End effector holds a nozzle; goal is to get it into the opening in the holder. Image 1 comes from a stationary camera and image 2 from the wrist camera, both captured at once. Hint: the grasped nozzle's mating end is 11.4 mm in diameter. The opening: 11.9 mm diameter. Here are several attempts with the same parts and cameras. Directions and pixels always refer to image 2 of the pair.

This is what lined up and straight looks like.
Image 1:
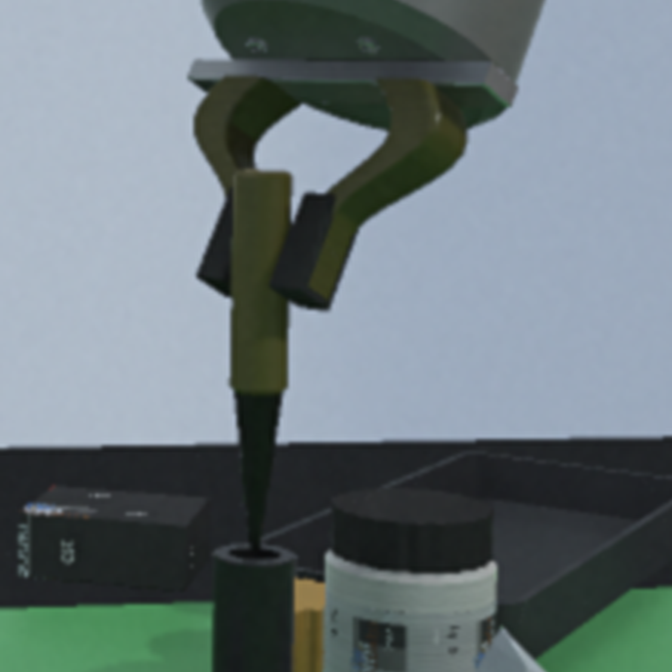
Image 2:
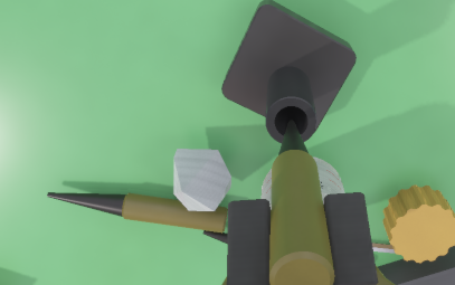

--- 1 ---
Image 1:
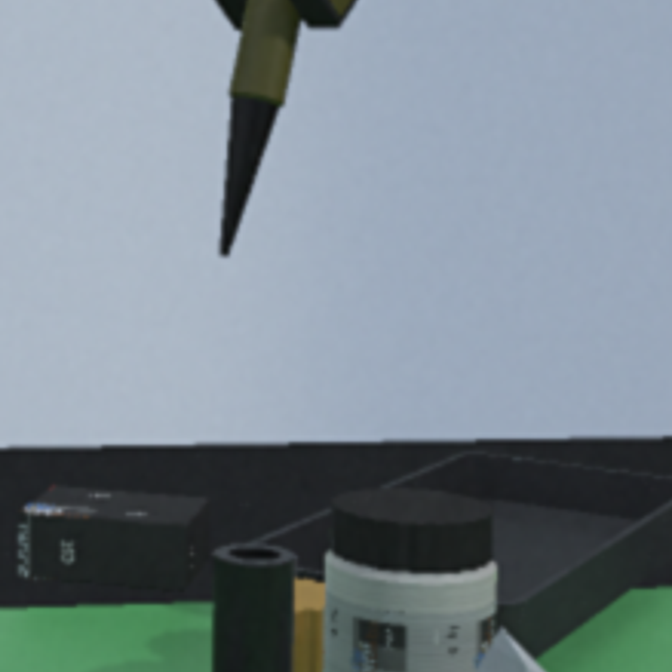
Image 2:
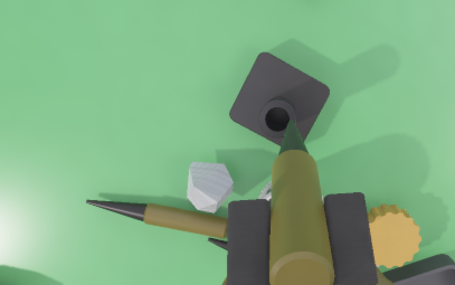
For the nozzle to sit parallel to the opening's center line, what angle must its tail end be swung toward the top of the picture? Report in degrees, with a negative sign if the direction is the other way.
15.8

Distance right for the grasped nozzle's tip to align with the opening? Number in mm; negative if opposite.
-7.3
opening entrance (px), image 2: [277, 119]
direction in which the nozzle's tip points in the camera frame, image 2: [-0.06, -0.49, 0.87]

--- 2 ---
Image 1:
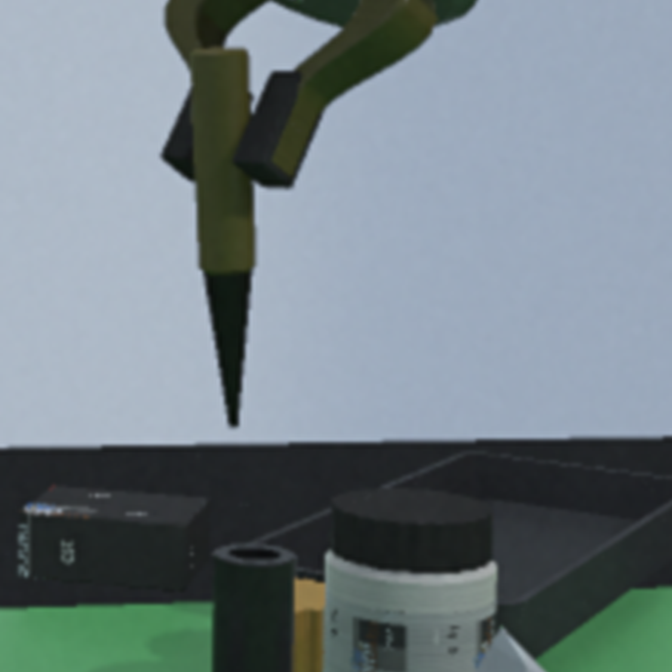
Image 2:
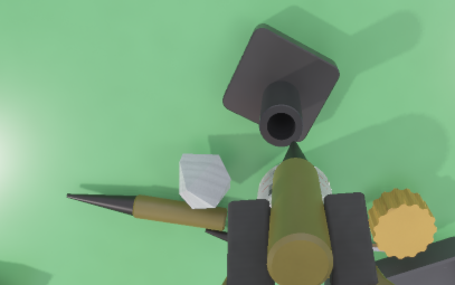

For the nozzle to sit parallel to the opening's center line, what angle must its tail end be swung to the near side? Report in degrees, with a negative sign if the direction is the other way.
-5.0

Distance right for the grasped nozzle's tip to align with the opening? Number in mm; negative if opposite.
-4.6
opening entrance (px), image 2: [281, 126]
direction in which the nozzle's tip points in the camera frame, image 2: [-0.05, -0.36, 0.93]

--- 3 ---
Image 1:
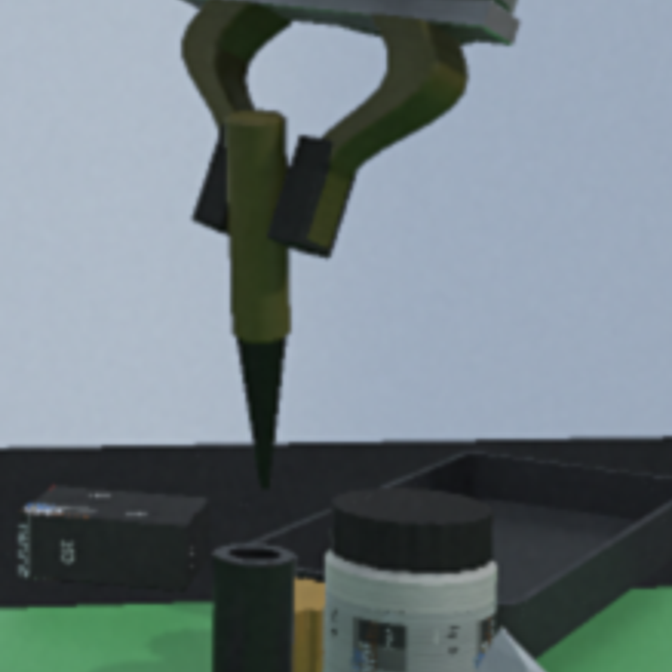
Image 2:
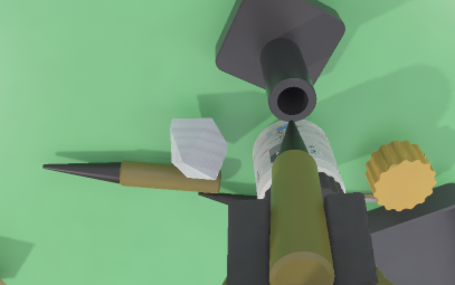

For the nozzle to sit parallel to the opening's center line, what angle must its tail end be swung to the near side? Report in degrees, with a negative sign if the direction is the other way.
-10.2

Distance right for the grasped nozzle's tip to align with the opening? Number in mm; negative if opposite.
2.5
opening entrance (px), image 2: [292, 101]
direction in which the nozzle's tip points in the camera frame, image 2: [-0.06, -0.49, 0.87]

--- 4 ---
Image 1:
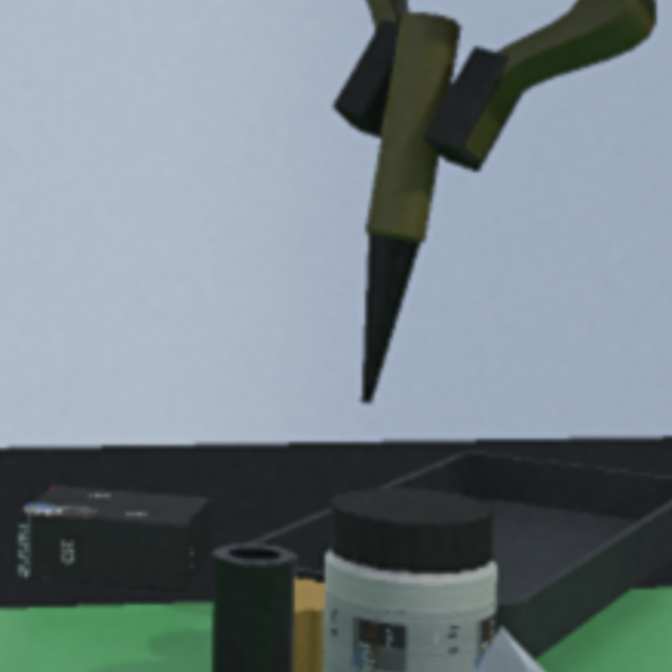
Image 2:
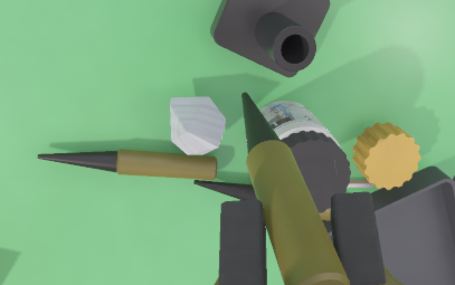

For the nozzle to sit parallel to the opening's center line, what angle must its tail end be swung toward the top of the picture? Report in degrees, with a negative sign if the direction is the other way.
12.8

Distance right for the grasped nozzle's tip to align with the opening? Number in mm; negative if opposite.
27.4
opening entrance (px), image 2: [295, 49]
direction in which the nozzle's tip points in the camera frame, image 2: [-0.29, -0.63, 0.72]

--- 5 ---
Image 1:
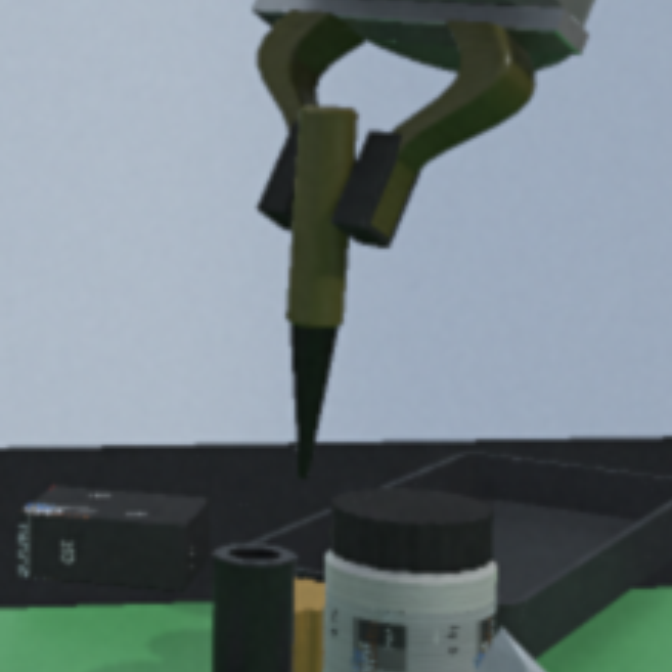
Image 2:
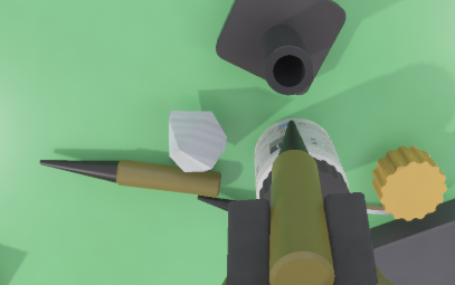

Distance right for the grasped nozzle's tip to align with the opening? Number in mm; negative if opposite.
4.1
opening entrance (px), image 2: [289, 71]
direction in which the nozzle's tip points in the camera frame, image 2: [-0.06, -0.49, 0.87]
